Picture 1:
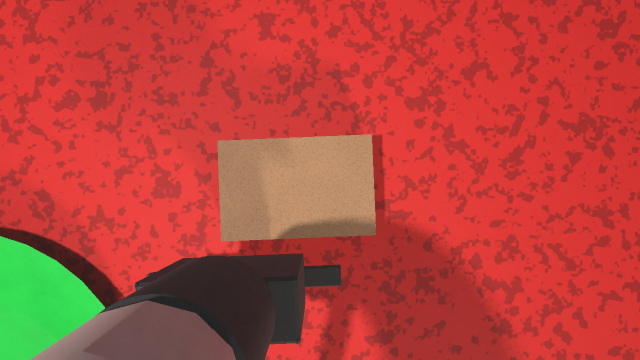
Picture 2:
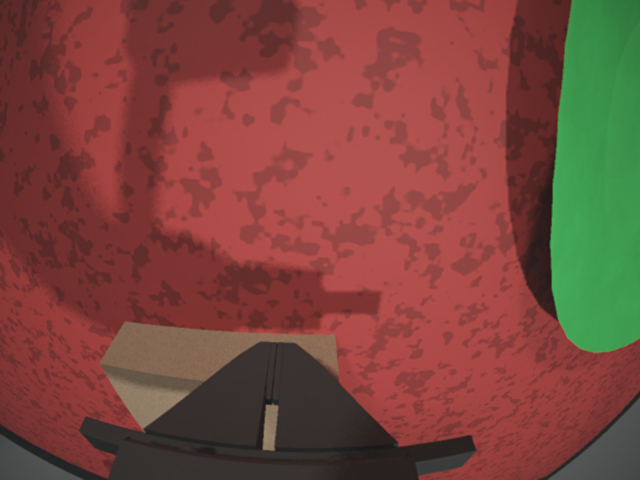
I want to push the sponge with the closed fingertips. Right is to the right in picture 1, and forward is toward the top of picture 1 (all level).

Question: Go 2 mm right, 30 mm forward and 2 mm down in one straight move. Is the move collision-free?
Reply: No.
